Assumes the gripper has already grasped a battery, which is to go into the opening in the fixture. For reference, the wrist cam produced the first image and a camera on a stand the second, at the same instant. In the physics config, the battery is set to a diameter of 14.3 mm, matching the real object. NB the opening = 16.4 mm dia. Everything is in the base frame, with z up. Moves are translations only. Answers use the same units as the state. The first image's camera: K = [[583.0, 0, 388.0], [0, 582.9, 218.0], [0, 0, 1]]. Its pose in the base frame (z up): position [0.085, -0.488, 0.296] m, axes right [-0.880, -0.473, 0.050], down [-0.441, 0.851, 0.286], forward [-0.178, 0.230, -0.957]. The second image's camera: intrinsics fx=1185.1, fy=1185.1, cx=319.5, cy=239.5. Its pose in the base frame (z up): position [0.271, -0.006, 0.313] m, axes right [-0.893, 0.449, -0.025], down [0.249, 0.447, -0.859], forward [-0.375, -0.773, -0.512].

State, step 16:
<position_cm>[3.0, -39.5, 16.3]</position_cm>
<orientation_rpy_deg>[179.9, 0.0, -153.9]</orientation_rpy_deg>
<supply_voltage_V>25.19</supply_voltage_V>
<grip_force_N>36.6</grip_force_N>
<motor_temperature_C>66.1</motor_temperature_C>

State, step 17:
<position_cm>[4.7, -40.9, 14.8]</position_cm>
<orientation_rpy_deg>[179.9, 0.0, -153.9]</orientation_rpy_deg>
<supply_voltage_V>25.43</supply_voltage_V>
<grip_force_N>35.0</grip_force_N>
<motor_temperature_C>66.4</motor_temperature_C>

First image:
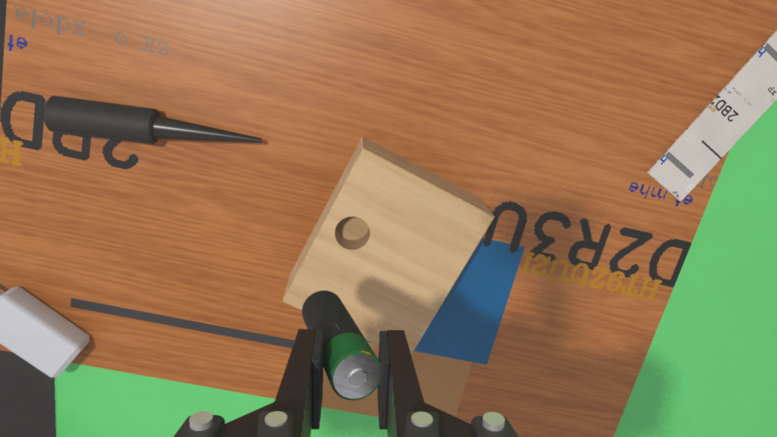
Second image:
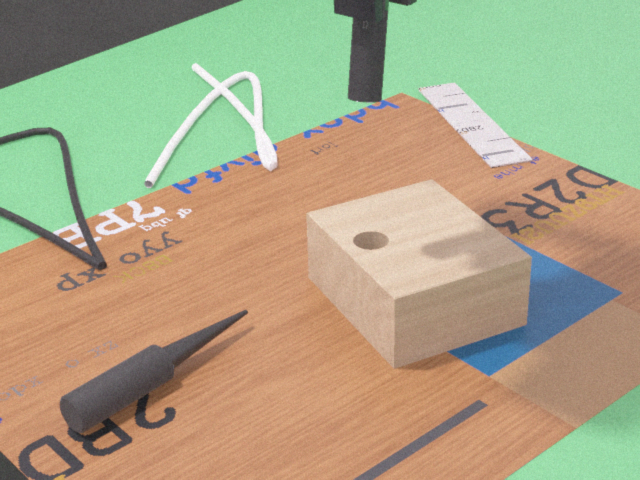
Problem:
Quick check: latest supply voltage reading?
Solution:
25.43 V
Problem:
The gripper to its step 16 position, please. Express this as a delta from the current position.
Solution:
[-1.7, 1.4, 1.5]
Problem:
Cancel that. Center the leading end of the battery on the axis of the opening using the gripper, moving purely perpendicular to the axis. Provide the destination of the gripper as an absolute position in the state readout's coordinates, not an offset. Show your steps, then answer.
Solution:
Now at [4.7, -40.9, 14.8]
Move by [-0.7, -0.8, 0.0]
x: 4.7 - 0.7 = 4.0
y: -40.9 - 0.8 = -41.7
z: 14.8 + 0.0 = 14.8
Final answer: [4.0, -41.7, 14.8]
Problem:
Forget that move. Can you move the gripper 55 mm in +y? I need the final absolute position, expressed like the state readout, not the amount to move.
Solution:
[4.7, -35.4, 14.8]
